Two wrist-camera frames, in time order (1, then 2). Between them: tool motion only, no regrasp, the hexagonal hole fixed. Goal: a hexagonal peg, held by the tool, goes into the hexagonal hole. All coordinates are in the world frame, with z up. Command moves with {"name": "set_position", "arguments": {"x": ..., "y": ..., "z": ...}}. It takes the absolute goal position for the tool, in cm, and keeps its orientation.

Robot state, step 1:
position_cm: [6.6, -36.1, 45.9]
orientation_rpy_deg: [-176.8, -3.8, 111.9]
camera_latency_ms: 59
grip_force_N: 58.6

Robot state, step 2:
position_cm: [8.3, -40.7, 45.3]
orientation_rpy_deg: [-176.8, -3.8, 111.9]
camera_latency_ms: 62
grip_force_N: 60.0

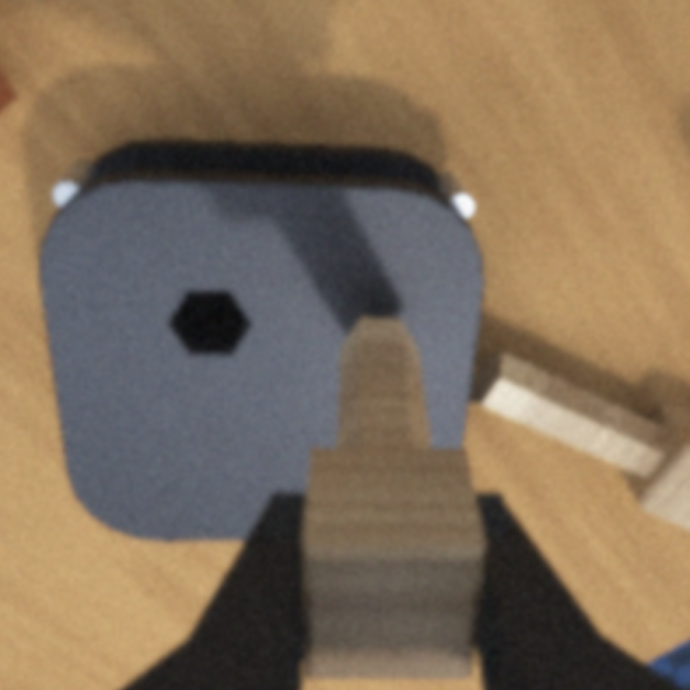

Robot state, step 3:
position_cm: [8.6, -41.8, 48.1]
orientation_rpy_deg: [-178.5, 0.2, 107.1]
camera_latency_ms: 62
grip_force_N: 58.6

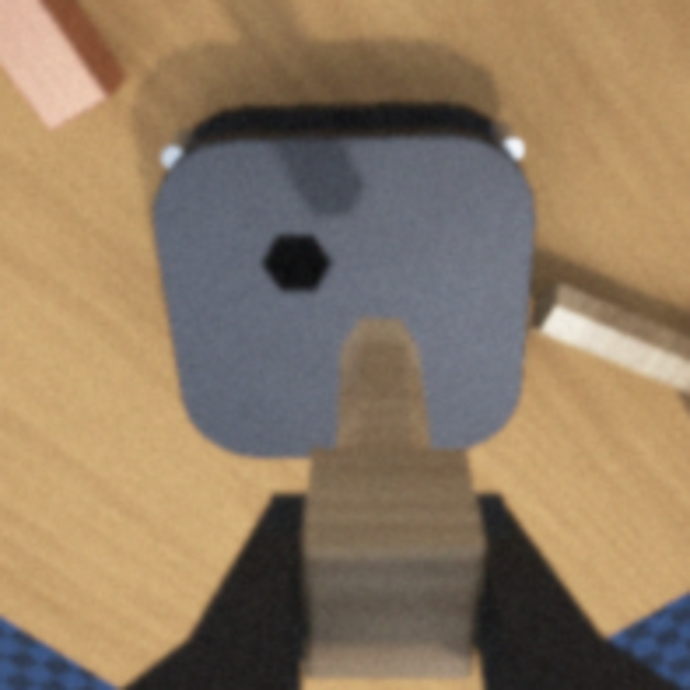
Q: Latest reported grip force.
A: 58.6 N

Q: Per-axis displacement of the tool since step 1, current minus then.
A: [2.0, -5.7, 2.2]

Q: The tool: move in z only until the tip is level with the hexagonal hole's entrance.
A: {"name": "set_position", "arguments": {"x": 8.6, "y": -41.8, "z": 44.5}}
